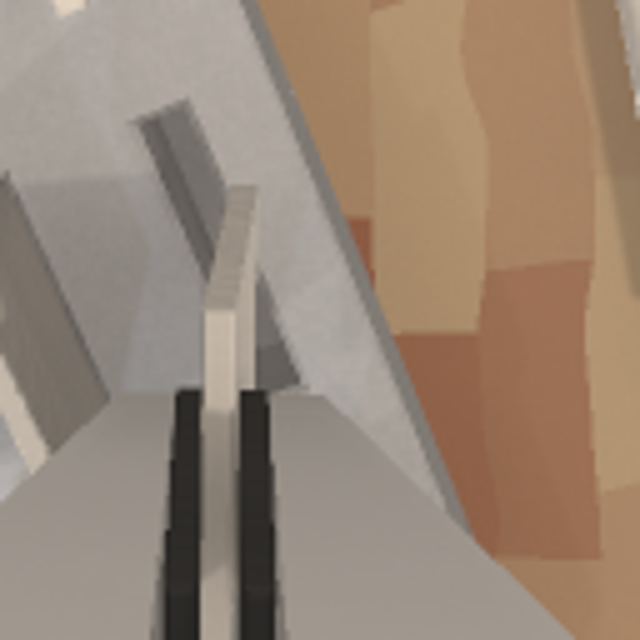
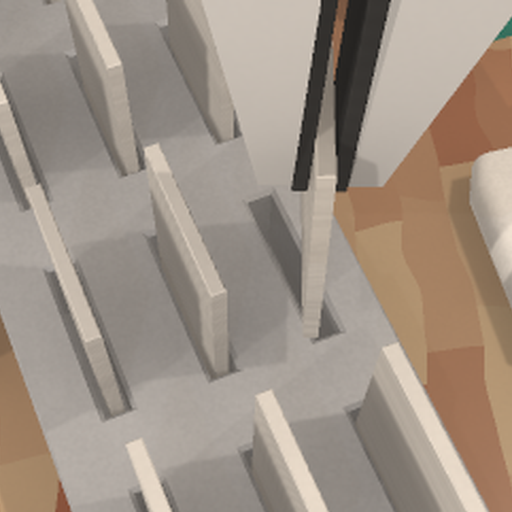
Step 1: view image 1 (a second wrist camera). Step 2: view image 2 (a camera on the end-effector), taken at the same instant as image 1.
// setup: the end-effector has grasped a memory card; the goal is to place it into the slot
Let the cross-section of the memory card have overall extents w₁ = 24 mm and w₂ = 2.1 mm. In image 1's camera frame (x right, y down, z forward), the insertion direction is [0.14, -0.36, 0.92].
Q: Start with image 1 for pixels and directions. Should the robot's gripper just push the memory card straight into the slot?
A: No. Roll the memory card 22.8 degrees counterclockwise, as seen from its back end. Shift the memory card 2.2 mm left and 3.9 mm closer to the camera. Then push it straight in.
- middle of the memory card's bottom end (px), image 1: (242, 327)
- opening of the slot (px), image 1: (221, 258)
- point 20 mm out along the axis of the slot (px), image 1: (212, 341)
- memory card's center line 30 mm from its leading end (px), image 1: (218, 473)
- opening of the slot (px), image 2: (292, 262)
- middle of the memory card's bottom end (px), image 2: (309, 263)
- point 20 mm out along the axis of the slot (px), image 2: (302, 170)
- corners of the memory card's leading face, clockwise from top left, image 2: (300, 193), (315, 193), (317, 338), (302, 338)
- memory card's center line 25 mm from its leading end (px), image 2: (320, 132)
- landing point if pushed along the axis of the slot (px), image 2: (305, 285)
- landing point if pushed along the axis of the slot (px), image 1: (243, 304)
